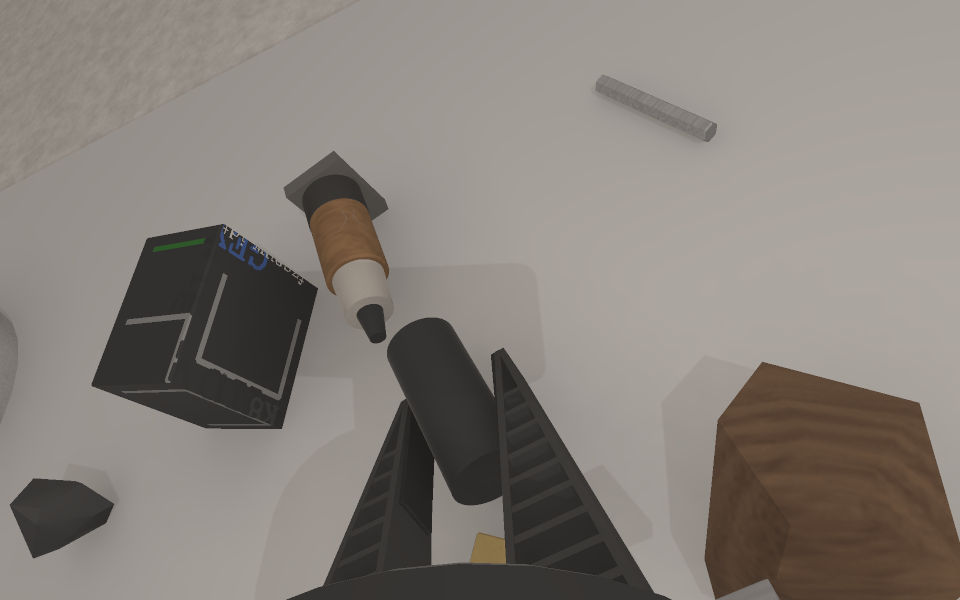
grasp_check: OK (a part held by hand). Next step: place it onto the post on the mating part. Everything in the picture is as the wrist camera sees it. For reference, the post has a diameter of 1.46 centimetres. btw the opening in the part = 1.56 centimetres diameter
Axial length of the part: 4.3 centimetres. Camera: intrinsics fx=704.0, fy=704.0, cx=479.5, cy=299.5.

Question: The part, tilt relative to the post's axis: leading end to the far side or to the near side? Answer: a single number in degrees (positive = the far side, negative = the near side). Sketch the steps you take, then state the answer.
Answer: Leading end at (421, 344)
30 mm back along its center line: (467, 432)
If it were straight, that would be at (458, 446)
The difference has a component of 8.1 px to the near side
At about 2.03 px/mm, that's 8.1 / 2.03 = 4.0 mm
Its rear end leans asin(4.0 / 30) = 8° that way, so its leading end points to the far side
Final answer: 8
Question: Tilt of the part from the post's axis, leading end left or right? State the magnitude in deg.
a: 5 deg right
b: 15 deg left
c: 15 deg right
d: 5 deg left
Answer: d
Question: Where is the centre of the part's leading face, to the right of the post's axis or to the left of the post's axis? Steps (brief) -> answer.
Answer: Leading end at (421, 344), post at (378, 338)
Gap along the axis ≈ 7.3 mm
Pushed straight on, it lands at (412, 323)
Its miss has a component of 37.8 px right
Scale that way ≈ 3.9 px/mm
Offset = 37.8 / 3.9 = 9.7 mm
Final answer: Right
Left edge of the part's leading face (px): (387, 359)
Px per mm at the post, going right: 3.9
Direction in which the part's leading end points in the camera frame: [-0.41, -0.61, 0.68]
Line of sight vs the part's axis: 48 deg
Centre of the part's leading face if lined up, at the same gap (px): (385, 360)
